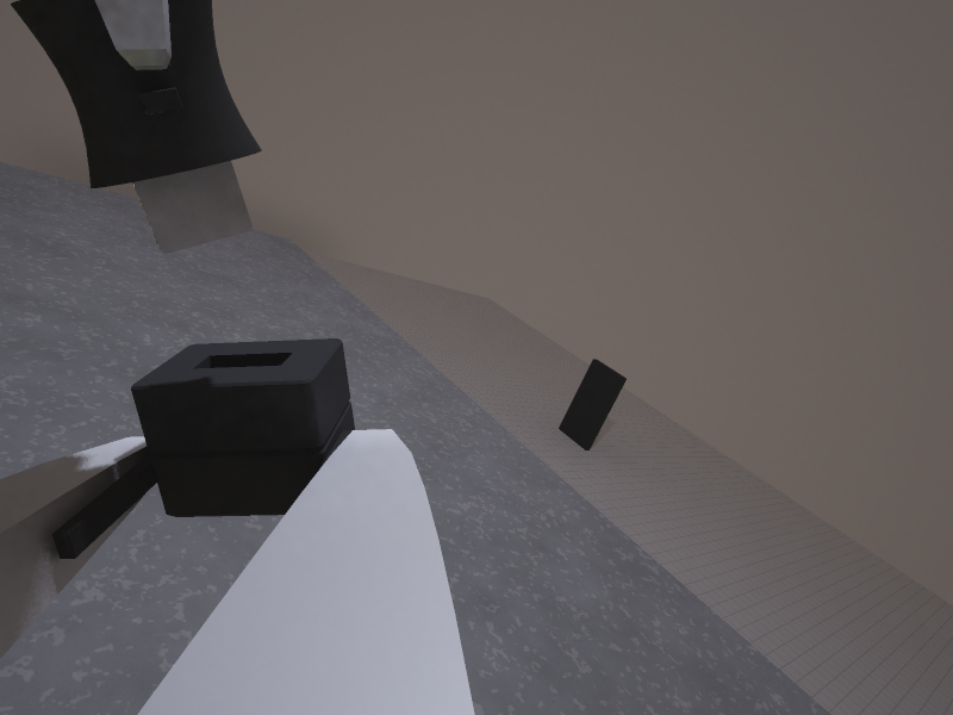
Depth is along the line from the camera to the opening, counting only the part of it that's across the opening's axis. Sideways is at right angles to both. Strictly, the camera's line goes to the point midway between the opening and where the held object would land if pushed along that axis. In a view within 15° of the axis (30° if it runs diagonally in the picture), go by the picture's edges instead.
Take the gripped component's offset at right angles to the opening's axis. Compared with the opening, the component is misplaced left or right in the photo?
Left
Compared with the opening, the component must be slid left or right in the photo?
Right
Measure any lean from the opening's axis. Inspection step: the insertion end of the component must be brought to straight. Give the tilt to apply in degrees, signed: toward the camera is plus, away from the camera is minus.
4°
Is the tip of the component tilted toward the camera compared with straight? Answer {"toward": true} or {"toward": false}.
{"toward": false}
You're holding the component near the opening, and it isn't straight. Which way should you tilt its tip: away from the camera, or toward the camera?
toward
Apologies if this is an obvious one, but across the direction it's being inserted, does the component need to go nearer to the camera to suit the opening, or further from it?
further
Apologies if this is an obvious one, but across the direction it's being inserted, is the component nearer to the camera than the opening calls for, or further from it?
nearer
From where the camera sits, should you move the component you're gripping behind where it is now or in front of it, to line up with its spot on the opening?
Behind
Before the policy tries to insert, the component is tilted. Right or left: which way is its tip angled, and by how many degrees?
Right, 8 degrees
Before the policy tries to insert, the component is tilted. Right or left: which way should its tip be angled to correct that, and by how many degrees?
Left, 8 degrees
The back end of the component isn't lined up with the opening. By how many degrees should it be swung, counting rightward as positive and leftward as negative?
+8°
